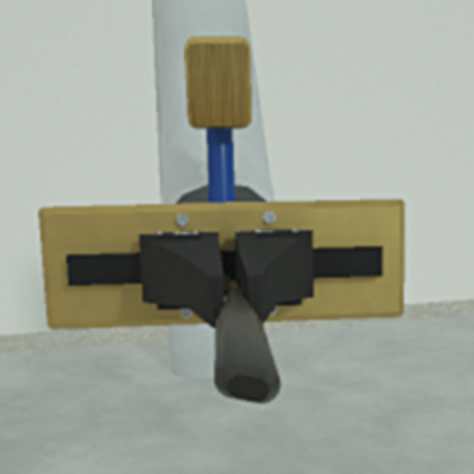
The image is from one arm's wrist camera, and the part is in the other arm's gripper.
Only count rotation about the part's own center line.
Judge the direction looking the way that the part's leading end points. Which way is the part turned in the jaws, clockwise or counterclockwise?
Counterclockwise
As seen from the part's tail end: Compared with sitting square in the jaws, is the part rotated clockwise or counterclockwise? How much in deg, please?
14° counterclockwise
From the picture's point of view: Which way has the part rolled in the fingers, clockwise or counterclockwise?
Clockwise
